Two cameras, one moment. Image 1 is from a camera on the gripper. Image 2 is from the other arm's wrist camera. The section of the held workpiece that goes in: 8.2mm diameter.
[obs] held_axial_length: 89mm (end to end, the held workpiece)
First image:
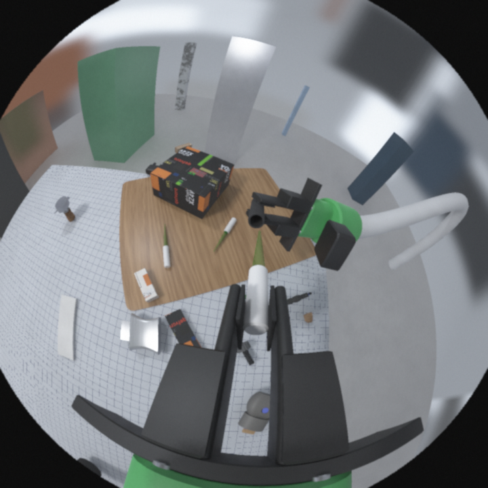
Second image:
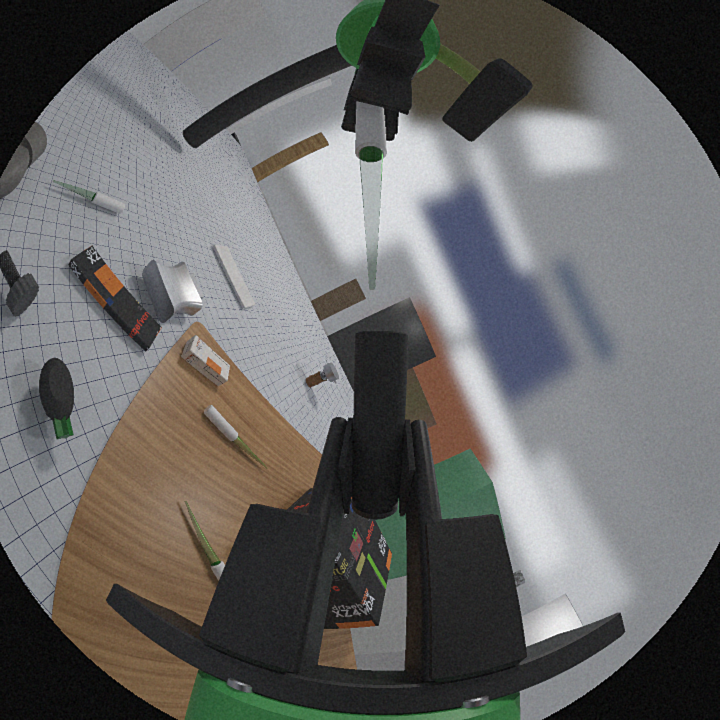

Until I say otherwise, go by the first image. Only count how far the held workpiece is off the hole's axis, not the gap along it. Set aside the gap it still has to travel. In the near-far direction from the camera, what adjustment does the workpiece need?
Move it nearer the camera.
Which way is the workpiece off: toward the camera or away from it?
Away from the camera, 3.9 mm.
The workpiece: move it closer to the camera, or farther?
Closer
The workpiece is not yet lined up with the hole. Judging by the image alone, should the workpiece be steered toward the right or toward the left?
Toward the left
